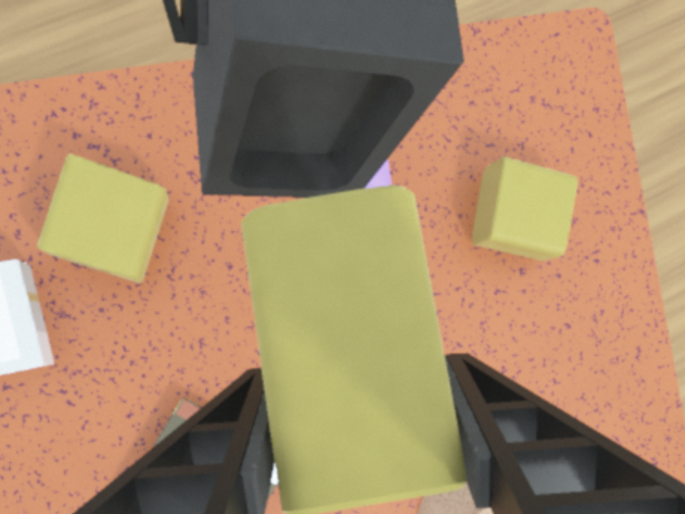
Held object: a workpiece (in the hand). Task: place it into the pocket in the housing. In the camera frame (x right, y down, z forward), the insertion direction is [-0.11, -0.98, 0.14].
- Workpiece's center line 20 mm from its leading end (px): [351, 348]
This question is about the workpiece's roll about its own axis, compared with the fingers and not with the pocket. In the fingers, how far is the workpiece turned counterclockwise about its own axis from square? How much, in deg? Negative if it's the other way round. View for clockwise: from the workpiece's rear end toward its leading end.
1
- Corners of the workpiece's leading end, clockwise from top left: [240, 209], [409, 181], [397, 266], [283, 286]
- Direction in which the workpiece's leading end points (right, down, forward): [-0.16, -0.98, 0.15]
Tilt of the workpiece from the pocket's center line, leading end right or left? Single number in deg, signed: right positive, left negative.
-3
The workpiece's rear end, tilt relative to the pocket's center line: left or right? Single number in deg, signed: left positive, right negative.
-3
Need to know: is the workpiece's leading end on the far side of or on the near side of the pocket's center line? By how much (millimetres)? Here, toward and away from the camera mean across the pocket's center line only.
9.8 mm to the near side
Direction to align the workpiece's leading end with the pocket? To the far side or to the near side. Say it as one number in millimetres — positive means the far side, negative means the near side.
9.8
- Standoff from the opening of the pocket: 26.0 mm
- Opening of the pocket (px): [312, 140]
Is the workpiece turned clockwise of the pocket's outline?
No.
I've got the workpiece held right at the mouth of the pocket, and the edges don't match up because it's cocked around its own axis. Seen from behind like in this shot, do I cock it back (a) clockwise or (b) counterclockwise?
a
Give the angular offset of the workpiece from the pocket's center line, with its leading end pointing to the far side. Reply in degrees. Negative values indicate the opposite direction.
1
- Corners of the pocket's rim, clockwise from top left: [262, 61], [425, 78], [344, 191], [226, 187]
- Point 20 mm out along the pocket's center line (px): [321, 232]
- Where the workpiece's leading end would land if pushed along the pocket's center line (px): [320, 114]
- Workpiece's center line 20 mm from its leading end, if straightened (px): [345, 348]
